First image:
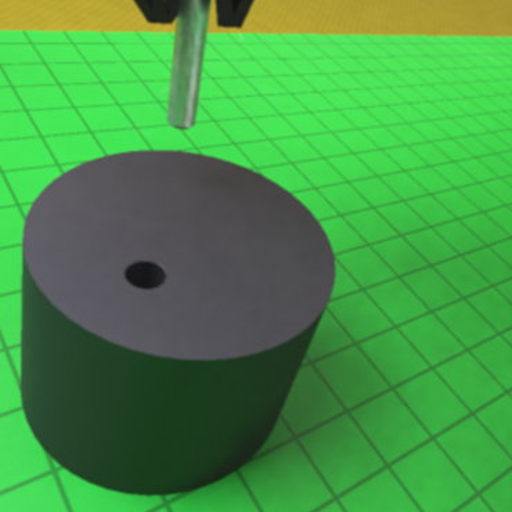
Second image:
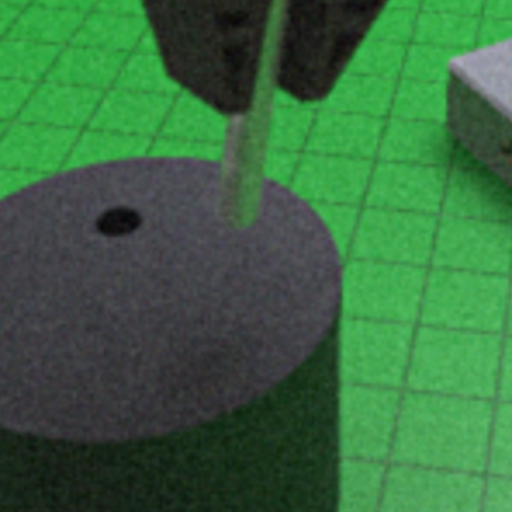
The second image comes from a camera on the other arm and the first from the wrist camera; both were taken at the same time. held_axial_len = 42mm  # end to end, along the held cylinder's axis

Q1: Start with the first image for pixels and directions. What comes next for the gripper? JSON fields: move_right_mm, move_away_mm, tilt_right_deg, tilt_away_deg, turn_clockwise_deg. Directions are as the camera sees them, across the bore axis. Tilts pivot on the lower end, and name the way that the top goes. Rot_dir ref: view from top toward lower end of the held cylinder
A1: {"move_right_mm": -1.2, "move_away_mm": -24.1, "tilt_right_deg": 3, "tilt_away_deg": -7, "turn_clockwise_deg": 0}
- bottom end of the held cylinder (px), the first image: (180, 125)
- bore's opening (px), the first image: (146, 273)
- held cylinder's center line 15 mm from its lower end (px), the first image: (190, 42)
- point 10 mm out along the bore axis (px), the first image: (154, 226)
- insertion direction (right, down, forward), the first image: [-0.30, 0.77, 0.57]
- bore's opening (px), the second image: (118, 220)
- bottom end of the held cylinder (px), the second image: (235, 218)
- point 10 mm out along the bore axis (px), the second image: (113, 159)
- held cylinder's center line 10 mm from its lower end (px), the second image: (244, 152)
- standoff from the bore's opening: 13.6 mm
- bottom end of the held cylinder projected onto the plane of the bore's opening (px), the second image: (239, 305)
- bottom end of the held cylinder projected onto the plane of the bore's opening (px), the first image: (169, 185)

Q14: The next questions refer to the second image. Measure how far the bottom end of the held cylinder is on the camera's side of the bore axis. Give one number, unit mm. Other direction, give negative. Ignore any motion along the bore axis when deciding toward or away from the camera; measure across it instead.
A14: +19.3

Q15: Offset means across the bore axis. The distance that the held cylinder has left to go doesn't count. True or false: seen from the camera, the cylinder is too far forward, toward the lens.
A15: True
